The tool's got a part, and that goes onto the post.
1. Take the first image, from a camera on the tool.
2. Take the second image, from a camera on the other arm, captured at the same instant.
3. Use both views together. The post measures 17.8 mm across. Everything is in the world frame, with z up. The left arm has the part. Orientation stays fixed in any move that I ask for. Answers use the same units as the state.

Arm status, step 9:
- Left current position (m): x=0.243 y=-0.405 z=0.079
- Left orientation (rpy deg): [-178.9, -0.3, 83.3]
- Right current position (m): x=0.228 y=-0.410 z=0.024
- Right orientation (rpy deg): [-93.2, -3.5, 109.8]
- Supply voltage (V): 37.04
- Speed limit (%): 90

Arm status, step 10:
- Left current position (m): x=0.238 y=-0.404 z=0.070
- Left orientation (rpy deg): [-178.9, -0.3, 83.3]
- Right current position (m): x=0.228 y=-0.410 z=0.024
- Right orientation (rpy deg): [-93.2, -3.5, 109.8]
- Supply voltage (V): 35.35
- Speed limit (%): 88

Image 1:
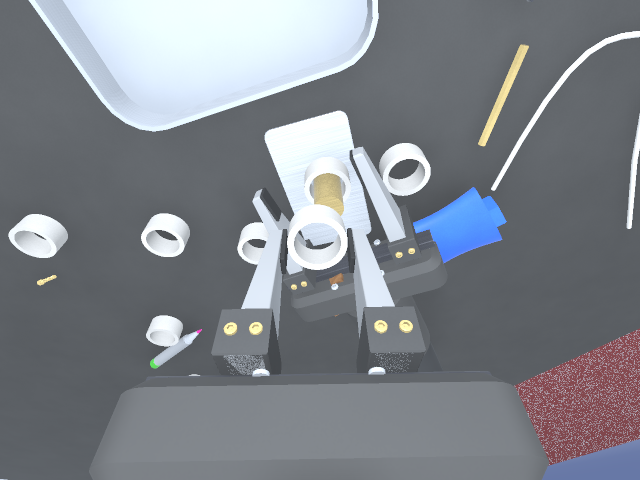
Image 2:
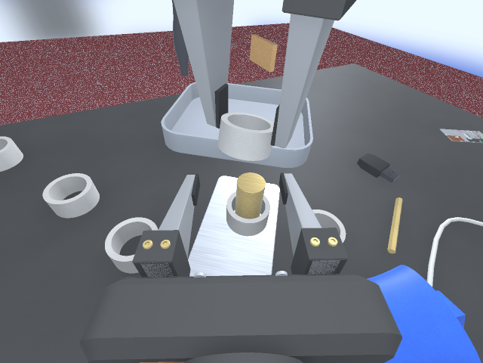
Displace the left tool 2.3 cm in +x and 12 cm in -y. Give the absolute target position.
x=0.261 y=-0.524 z=0.070
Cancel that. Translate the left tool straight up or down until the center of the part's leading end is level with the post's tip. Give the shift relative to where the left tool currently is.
x=0.000 y=0.000 z=-0.022
